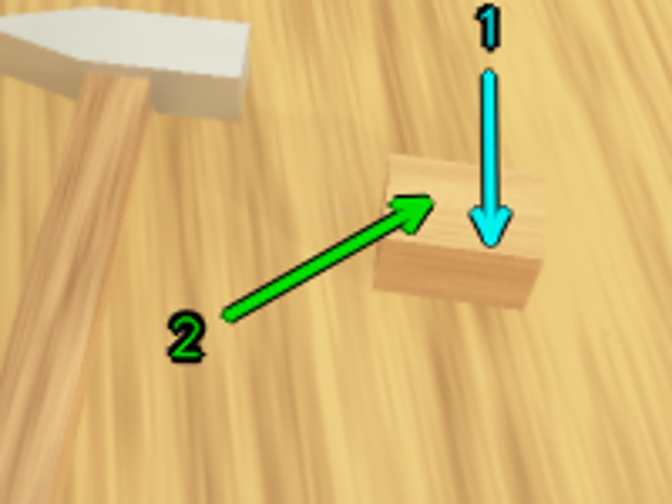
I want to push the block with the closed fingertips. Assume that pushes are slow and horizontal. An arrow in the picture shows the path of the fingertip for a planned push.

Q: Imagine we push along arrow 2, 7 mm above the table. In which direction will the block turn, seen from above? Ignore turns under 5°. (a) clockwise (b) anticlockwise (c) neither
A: a

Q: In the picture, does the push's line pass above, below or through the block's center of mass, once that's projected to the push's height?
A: Above it

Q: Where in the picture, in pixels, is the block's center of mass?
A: (457, 232)
